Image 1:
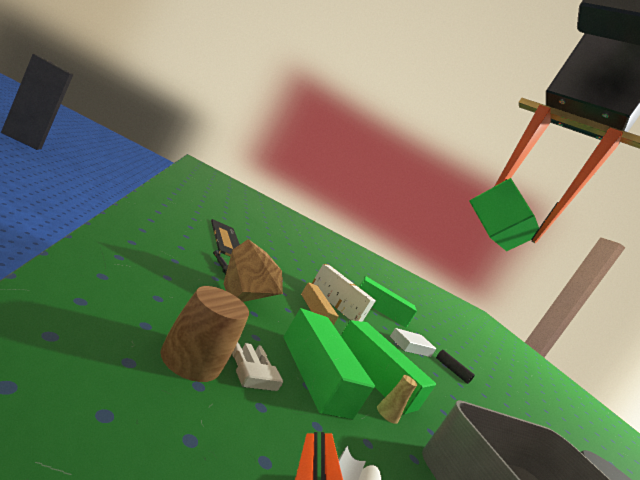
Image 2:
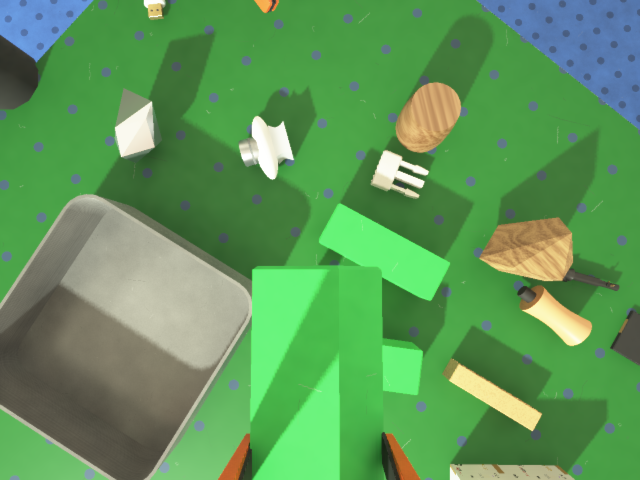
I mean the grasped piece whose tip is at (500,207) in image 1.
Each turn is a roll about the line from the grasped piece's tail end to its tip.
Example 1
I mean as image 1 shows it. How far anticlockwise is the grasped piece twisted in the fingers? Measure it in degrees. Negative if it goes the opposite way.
-31

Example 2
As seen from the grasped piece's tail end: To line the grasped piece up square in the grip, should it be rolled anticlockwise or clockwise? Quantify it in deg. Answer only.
Clockwise, 31°
